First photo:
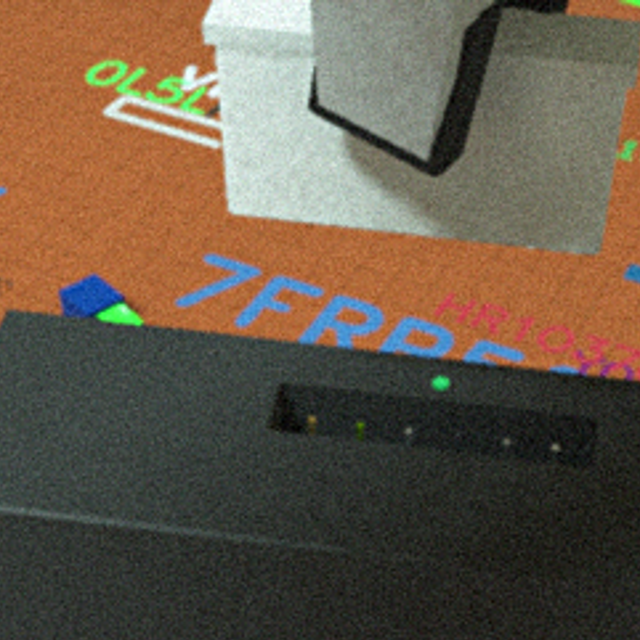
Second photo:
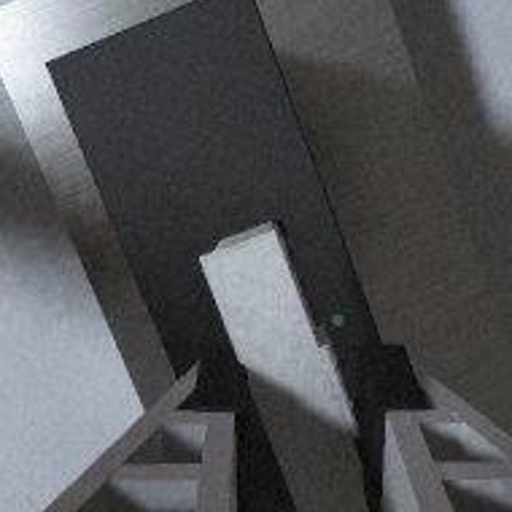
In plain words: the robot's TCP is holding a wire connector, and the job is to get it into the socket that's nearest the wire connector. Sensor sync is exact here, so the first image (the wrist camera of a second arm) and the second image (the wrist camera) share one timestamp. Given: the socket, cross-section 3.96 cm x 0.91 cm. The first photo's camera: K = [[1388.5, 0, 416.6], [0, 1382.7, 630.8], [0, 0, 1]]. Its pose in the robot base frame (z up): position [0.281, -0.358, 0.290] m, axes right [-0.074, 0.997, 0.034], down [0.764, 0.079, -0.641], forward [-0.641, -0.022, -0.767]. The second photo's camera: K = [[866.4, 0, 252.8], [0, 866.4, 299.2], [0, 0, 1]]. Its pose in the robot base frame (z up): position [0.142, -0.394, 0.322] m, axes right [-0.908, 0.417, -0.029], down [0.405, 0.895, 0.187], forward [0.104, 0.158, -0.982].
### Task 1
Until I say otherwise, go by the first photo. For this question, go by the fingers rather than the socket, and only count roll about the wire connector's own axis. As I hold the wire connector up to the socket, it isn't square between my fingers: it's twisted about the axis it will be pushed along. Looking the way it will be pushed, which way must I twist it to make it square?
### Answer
Clockwise

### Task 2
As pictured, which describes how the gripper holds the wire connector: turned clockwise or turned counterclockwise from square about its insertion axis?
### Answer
It's held turned counterclockwise from square.

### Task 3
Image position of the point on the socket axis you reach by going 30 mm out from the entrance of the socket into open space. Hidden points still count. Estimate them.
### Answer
(446, 207)

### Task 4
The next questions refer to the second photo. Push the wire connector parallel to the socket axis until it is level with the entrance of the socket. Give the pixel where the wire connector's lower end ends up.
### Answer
(292, 318)

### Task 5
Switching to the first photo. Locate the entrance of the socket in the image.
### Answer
(433, 423)

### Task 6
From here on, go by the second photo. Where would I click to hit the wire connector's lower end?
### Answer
(295, 362)

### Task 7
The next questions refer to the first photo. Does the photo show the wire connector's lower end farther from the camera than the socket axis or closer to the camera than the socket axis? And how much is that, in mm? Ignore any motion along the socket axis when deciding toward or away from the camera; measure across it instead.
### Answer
0.5 mm farther

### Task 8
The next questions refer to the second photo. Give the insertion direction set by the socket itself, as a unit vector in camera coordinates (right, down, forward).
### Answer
[0.03, -0.19, 0.98]

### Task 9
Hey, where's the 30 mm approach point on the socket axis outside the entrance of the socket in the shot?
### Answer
(302, 384)

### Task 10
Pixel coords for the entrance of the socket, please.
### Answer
(297, 334)

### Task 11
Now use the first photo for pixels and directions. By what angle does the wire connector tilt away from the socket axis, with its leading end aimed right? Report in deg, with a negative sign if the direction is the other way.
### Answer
0.0

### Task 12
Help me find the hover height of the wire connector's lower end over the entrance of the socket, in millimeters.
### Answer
28.9

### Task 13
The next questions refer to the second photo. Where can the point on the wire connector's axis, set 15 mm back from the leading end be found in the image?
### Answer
(297, 393)

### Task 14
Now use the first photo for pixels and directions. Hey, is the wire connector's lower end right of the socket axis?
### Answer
No

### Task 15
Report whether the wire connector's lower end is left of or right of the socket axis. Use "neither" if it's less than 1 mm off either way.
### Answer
Left

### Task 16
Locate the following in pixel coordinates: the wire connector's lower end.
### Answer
(417, 213)

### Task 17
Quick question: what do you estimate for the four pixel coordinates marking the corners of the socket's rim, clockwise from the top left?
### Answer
(280, 381), (598, 417), (595, 468), (265, 430)

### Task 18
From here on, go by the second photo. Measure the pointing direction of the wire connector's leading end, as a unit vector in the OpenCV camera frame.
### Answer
[0.03, -0.19, 0.98]

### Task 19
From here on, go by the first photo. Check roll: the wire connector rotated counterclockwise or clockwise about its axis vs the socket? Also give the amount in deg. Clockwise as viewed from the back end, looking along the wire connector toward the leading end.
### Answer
0.7° clockwise

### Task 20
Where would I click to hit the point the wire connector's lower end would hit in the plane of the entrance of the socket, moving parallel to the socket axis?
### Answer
(409, 420)
